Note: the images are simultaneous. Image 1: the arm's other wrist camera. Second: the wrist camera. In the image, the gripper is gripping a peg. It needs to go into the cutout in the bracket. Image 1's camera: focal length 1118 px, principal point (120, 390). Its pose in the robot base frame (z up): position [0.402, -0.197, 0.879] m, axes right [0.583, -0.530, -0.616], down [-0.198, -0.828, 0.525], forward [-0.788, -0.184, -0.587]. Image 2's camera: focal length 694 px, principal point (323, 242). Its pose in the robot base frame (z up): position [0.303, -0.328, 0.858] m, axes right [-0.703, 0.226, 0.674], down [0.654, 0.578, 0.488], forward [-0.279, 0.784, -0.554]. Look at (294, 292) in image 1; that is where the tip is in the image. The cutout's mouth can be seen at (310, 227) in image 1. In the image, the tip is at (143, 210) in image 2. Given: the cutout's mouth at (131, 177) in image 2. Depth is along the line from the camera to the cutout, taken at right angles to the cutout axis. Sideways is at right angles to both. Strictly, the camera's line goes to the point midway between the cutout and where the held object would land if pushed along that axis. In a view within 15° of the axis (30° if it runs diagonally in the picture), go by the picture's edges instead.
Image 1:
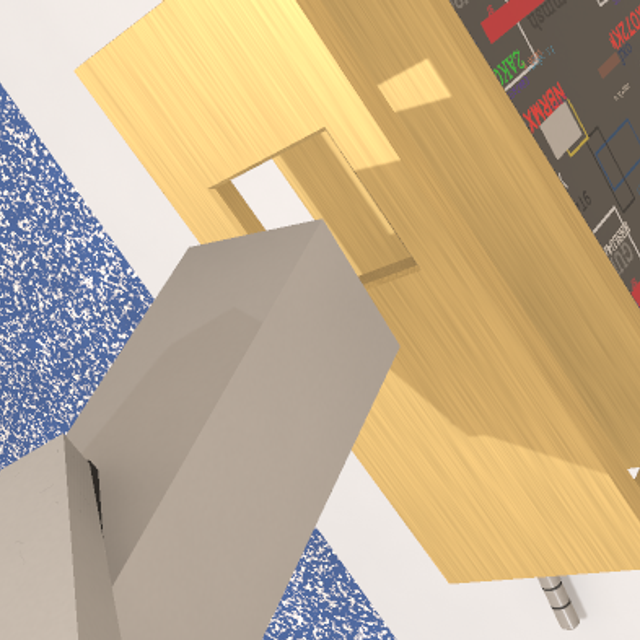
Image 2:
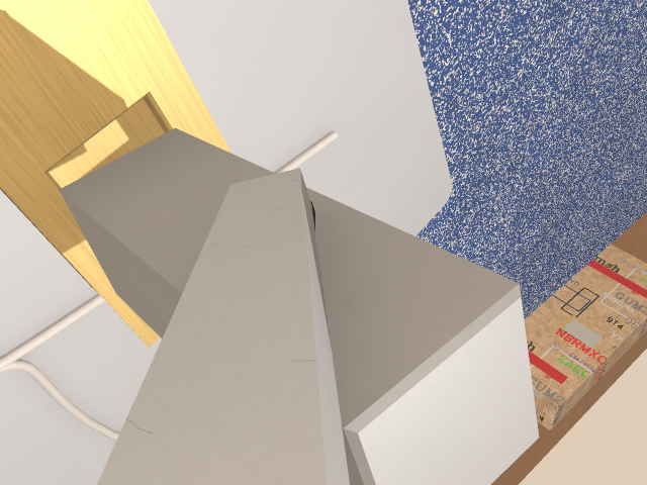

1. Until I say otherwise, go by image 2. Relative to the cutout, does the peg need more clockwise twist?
No.
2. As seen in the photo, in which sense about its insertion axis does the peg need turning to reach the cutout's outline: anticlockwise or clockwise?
anticlockwise
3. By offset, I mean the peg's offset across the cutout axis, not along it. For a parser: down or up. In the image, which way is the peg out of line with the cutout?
down
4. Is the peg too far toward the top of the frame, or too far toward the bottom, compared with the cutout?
Too far toward the bottom
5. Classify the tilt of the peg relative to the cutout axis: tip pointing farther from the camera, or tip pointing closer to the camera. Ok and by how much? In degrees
8.0° farther
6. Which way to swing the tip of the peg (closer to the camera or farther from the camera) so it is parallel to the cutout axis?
closer
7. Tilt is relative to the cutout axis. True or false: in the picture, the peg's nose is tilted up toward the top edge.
False
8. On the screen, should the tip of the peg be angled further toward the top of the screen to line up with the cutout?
Yes
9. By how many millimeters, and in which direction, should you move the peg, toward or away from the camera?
4 mm away from the camera
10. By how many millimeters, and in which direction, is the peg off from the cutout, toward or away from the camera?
4 mm toward the camera
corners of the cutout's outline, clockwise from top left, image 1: (212, 190), (323, 132), (415, 267), (298, 309)
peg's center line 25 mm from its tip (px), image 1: (227, 411)
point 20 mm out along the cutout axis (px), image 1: (251, 297)
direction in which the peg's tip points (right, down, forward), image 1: [0.46, -0.72, 0.52]
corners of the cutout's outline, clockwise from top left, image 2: (49, 172), (148, 96), (201, 181), (115, 252)
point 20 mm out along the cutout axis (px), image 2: (177, 212)
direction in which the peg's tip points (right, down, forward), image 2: [-0.60, -0.32, 0.74]
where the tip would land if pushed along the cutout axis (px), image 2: (107, 181)
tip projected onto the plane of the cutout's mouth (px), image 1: (341, 233)
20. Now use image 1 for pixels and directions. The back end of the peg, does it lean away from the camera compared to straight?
Yes
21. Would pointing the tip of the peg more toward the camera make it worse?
Yes
